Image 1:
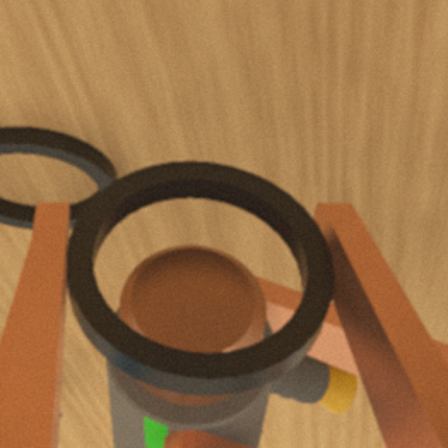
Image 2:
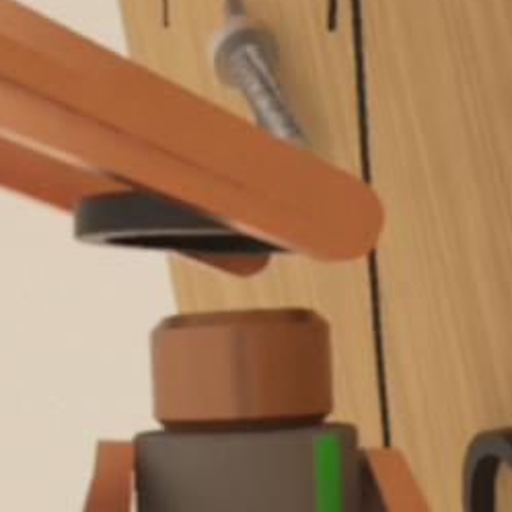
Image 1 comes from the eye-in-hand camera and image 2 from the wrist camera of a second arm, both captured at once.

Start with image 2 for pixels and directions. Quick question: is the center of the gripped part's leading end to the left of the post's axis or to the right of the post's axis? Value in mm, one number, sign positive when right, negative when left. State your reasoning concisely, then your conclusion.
Leading end at (223, 243), post at (238, 313)
Gap along the axis ≈ 9.4 mm
Pushed straight on, it lands at (226, 313)
Its miss has a component of 11.5 px left
Scale that way ≈ 7.46 px/mm
Offset = 11.5 / 7.46 = 1.5 mm
Answer: -1.5
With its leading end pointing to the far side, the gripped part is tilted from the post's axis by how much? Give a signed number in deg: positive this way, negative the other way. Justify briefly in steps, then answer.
Leading end at (223, 243)
10 mm back along its center line: (225, 168)
If it were straight, that would be at (220, 168)
The difference has a component of 0.5 px to the near side
At about 1.35 px/mm, that's 0.5 / 1.35 = 0.4 mm
Its back end leans asin(0.4 / 10) = 2° that way, so its leading end points to the far side
Answer: +2
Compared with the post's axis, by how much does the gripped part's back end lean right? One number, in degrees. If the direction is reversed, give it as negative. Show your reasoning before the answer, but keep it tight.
Leading end at (223, 243)
10 mm back along its center line: (225, 168)
If it were straight, that would be at (220, 168)
The difference has a component of 5.6 px right
At about 7.51 px/mm, that's 5.6 / 7.51 = 0.7 mm
Its back end leans asin(0.7 / 10) = 4° that way, so its leading end points left
Answer: +4
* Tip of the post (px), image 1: (192, 299)
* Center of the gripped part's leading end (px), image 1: (197, 277)
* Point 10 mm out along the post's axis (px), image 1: (194, 266)
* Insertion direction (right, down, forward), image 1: [0.04, 0.65, 0.76]
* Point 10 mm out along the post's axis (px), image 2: (234, 239)
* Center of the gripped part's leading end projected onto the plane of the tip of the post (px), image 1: (195, 308)
